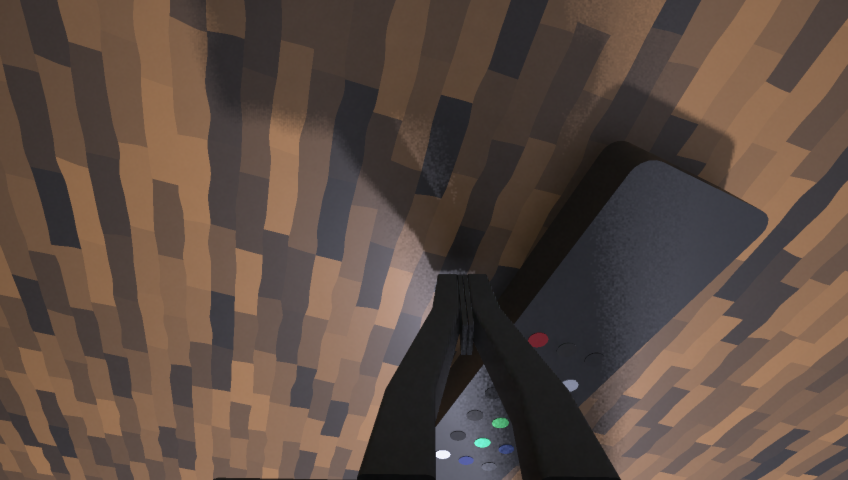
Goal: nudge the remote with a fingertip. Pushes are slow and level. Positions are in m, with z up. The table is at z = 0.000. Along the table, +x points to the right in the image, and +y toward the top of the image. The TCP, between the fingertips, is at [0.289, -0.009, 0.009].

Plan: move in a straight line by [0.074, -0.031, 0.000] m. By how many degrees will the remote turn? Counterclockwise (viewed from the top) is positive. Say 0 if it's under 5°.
-42
